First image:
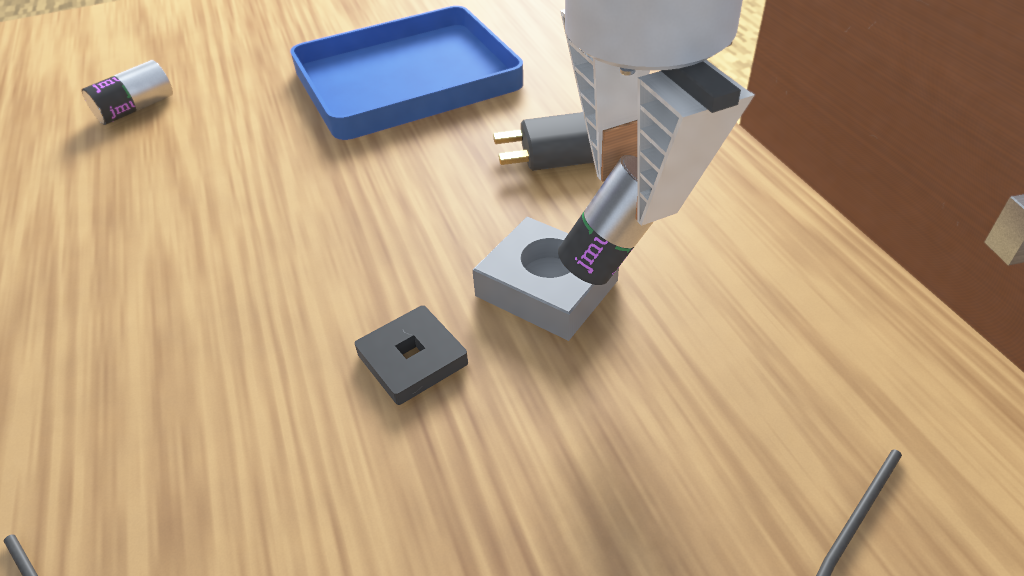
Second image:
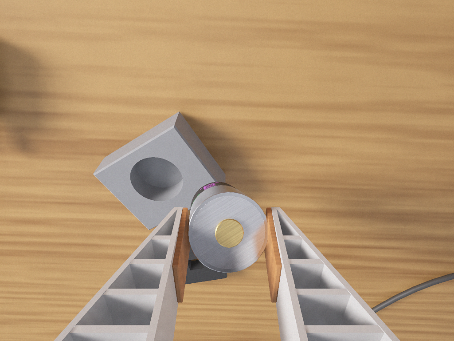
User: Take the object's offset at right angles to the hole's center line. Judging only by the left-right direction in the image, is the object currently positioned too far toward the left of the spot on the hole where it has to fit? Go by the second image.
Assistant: No

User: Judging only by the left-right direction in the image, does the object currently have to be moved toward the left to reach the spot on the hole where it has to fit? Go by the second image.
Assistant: Yes

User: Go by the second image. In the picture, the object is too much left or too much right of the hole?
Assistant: Too much right

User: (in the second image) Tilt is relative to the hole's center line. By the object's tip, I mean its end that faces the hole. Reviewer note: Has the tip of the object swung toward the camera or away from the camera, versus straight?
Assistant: The tip has swung 31° away from the camera.

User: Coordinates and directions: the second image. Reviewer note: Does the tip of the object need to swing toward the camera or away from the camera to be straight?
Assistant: The tip needs to swing 31° toward the camera.
